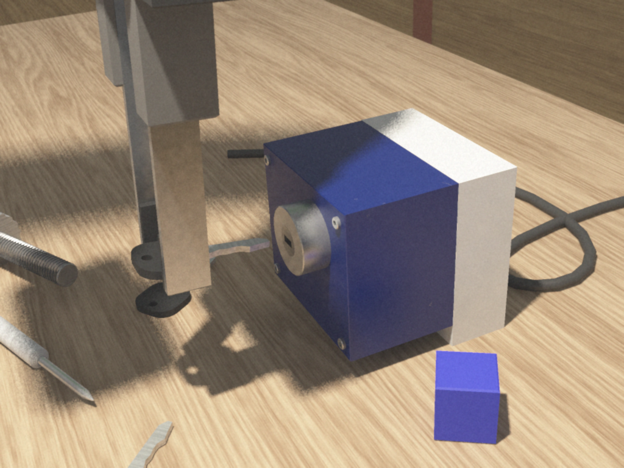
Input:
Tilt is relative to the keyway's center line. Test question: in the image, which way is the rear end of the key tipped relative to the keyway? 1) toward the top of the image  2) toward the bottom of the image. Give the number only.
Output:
1
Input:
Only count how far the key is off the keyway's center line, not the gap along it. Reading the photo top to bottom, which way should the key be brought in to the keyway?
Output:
Toward the bottom
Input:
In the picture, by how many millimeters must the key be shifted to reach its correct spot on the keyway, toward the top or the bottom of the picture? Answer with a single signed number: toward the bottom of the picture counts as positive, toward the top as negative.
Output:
+1.4 mm
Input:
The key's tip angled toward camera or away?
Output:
away
